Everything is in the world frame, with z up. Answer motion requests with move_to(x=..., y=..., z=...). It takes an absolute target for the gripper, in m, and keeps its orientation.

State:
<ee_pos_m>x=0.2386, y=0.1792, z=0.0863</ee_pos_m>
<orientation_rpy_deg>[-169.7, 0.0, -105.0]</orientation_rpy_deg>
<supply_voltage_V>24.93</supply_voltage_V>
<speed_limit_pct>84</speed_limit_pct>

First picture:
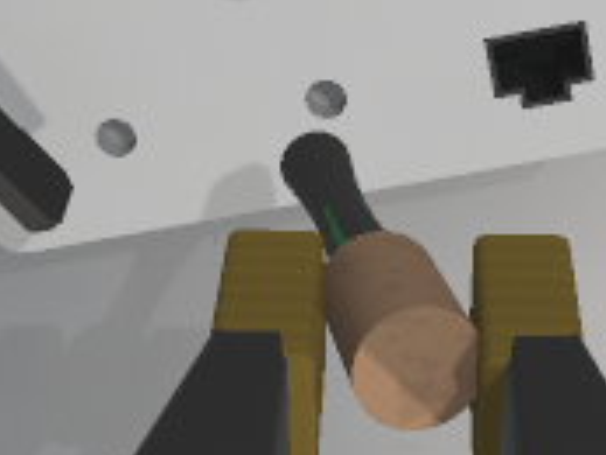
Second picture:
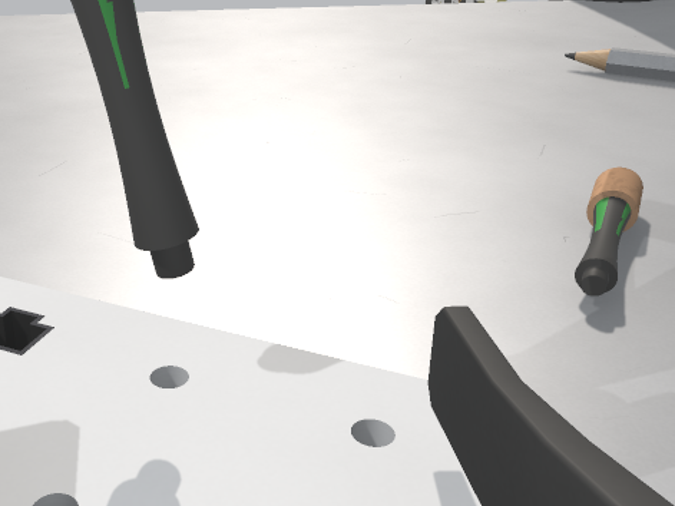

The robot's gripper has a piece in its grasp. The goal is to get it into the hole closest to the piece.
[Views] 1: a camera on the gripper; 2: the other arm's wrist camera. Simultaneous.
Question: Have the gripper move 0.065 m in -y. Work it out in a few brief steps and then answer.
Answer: Now at x=0.2386, y=0.1792, z=0.0863
Move by x=0.0000, y=-0.0650, z=0.0000
x: 0.2386 + 0.0000 = 0.2386
y: 0.1792 - 0.0650 = 0.1142
z: 0.0863 + 0.0000 = 0.0863
Answer: move_to(x=0.2386, y=0.1142, z=0.0863)
